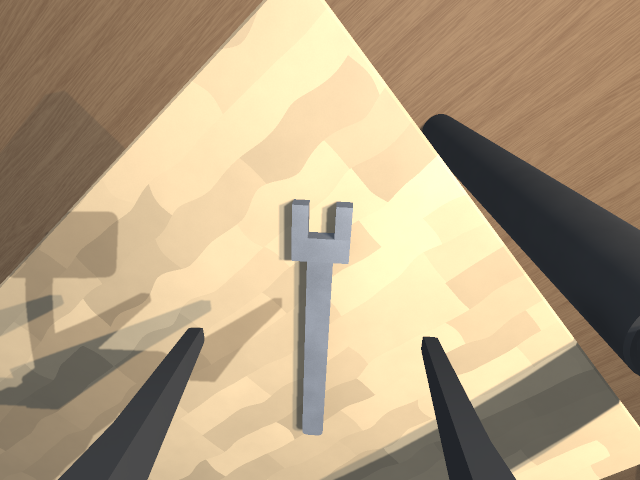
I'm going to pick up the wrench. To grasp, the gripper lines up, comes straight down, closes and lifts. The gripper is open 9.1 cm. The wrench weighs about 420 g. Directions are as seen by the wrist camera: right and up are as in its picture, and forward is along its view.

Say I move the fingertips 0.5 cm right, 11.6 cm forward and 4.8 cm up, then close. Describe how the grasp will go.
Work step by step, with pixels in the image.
Open fingertips: (258, 227) and (386, 231)
Their height above the table: 0.6 cm
Way in: clear.
The fingers overlap it by 0.5 cm from their tips.
Width at the pads: 4.1 cm
Once gripped, the pads press on it head-on.
Weight: about 420 g
Center of mass: (317, 323), 8.3 cm horizontally from the middle of where it's gripped
That's more twist than the pads can resist.
Answer: It swings in the fingers, since they grip too far from its center of mass.

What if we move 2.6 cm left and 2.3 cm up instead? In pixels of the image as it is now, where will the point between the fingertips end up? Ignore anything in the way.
(249, 283)
